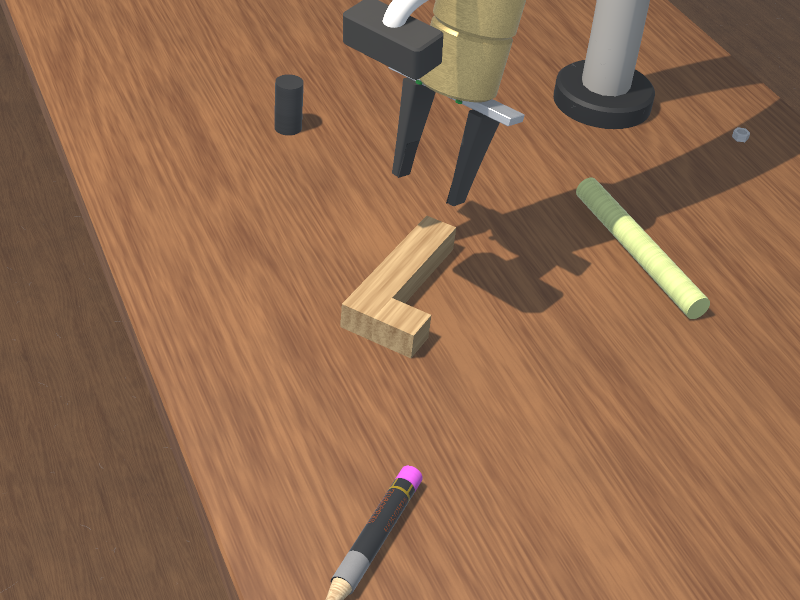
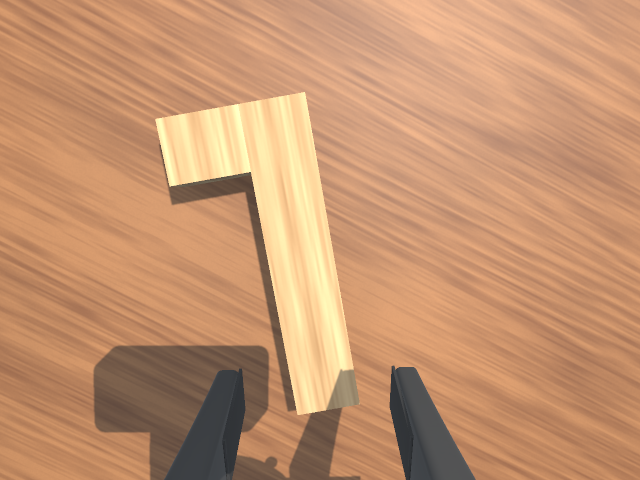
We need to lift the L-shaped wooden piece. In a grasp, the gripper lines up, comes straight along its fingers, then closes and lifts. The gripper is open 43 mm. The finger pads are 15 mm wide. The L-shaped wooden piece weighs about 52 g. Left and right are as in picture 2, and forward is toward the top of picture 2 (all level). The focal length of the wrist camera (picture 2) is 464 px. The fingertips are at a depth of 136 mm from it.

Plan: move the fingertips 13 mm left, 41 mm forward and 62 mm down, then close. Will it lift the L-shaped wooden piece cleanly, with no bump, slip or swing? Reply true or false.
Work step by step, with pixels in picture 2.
Open fingertips: (233, 230) and (336, 229)
Their height above the table: 8 mm
Way in: clear.
The fingers overlap it by 16 mm from their tips.
Width at the pads: 27 mm
Once gripped, the pads press on it about 5° from head-on.
Weight: about 52 g
Center of mass: (283, 234)
The pads can hold that.
Answer: true

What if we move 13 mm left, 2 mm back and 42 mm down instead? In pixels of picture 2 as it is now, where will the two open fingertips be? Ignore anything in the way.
(225, 347) and (337, 345)

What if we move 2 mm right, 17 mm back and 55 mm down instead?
(269, 370) and (372, 368)

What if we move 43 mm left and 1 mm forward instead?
(97, 385) and (244, 382)

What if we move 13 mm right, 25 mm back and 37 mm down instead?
(293, 410) and (406, 408)

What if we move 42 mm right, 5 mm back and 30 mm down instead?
(372, 367) and (491, 364)

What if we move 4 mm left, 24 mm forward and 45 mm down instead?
(251, 280) and (362, 278)

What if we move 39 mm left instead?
(110, 389) and (258, 387)
